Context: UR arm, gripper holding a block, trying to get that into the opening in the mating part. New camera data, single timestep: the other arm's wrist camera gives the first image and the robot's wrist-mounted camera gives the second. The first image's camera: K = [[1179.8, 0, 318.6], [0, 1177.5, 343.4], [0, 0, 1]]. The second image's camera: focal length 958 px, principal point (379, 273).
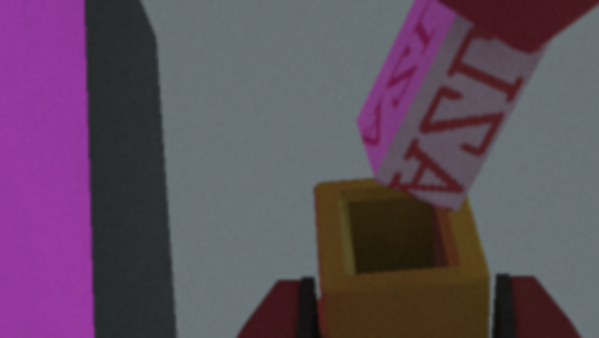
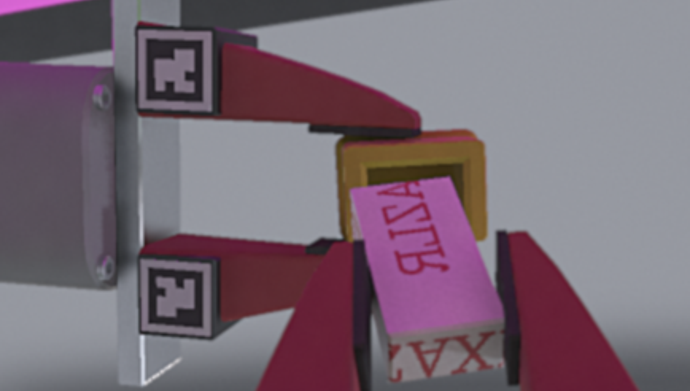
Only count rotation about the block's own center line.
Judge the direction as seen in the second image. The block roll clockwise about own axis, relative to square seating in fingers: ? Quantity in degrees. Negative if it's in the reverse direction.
3
